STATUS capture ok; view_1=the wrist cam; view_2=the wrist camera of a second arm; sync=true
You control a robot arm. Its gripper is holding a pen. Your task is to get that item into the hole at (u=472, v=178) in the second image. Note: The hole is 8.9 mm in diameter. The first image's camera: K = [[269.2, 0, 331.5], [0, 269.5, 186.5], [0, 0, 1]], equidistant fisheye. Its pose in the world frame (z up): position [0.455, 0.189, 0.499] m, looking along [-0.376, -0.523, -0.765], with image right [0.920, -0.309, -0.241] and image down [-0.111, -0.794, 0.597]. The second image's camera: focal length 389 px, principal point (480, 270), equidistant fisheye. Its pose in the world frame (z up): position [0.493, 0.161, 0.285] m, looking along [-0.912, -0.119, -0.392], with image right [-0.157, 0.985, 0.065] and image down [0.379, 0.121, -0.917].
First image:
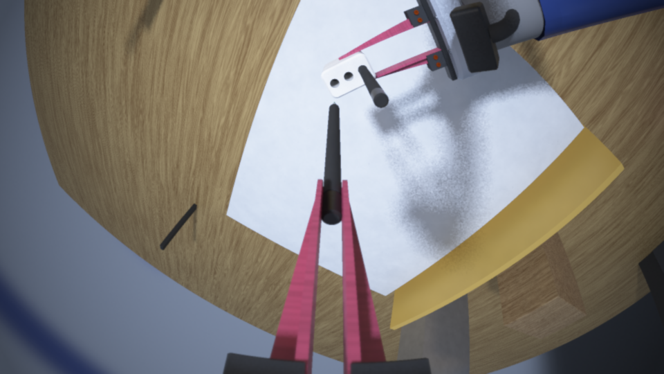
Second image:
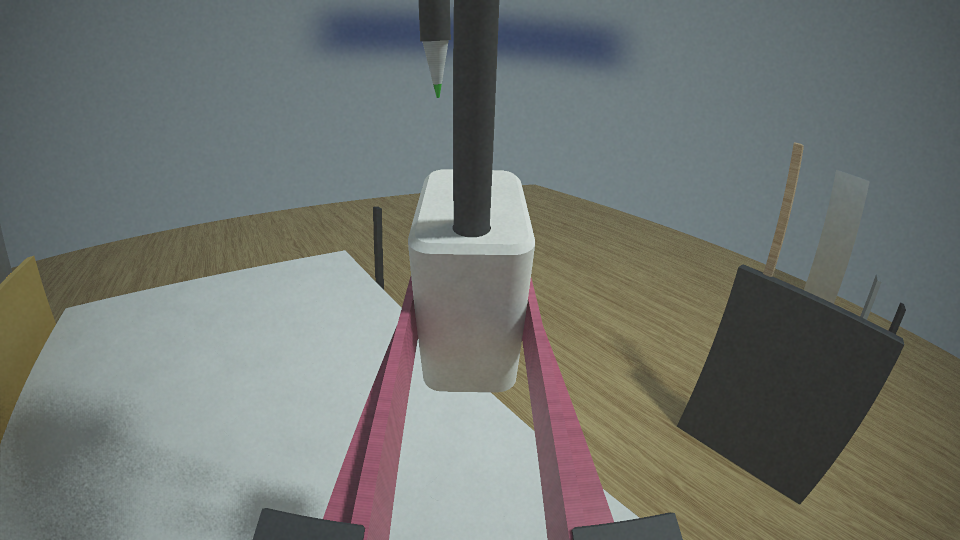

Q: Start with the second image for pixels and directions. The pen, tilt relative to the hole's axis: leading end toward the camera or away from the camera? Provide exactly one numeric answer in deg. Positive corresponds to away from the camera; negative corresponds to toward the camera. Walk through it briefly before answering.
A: If it were straight, the pen would be seen about 79° from end-on
It's seen about 80° from end-on
Its tail end leans 80 - 79 = 1° away from the camera, so its leading end points toward the camera
Final answer: -1
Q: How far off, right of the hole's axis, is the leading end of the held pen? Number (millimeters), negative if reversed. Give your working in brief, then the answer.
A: Leading end at (438, 97), hole at (472, 178)
Gap along the axis ≈ 23.0 mm
Pushed straight in, it lands at (439, 170)
Its miss has a component of 33.2 px left
Scale that way ≈ 3.34 px/mm
Offset = 33.2 / 3.34 = 9.9 mm
Final answer: -9.9
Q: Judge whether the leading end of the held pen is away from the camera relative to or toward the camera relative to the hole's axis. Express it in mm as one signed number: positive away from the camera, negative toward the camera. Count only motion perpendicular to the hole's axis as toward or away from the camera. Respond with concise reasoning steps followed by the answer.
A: Leading end at (438, 97), hole at (472, 178)
Gap along the axis ≈ 23.0 mm
Pushed straight in, it lands at (439, 170)
Its miss has a component of 7.9 px away from the camera
Scale that way ≈ 1.28 px/mm
Offset = 7.9 / 1.28 = 6.2 mm
Final answer: 6.2
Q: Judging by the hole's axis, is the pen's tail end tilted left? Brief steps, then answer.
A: Leading end at (438, 97)
20 mm back along its center line: (435, 29)
If it were straight, that would be at (437, 29)
The difference has a component of 2.8 px left
At about 3.7 px/mm, that's 2.8 / 3.7 = 0.8 mm
Its tail end leans asin(0.8 / 20) = 2° that way, so its leading end points right
Final answer: yes
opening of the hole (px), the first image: (334, 83)
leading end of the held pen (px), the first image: (334, 102)
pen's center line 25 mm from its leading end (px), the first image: (334, 112)
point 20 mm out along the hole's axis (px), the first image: (334, 88)
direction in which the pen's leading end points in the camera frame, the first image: [0.01, -0.59, 0.81]
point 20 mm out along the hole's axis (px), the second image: (473, 112)
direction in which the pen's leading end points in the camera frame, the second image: [0.01, 0.81, 0.58]
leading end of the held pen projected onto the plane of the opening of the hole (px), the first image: (334, 95)
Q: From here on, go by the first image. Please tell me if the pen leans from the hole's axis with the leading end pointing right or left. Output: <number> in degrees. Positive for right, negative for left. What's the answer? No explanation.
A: 0
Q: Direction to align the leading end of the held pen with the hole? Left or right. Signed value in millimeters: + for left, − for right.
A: -0.2
